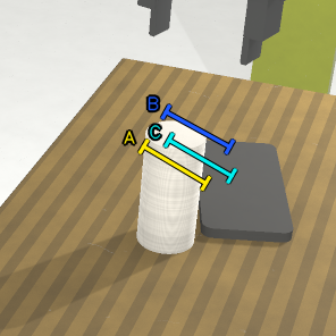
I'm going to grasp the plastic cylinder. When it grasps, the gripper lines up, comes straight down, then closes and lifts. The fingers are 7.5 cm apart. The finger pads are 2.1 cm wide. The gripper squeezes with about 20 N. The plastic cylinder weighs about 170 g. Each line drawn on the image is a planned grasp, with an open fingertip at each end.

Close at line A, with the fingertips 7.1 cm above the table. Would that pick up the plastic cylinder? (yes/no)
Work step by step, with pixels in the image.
Open fingertips: [143, 146] and [205, 183]
Way in: clear.
The fingers overlap it by 2.9 cm from their tips.
Width at the pads: 4.8 cm
Once gripped, the pads press on it head-on.
Weight: about 170 g
Center of mass: [170, 187], 0.3 cm horizontally from the middle of where it's gripped
The pads can hold that.
Answer: yes
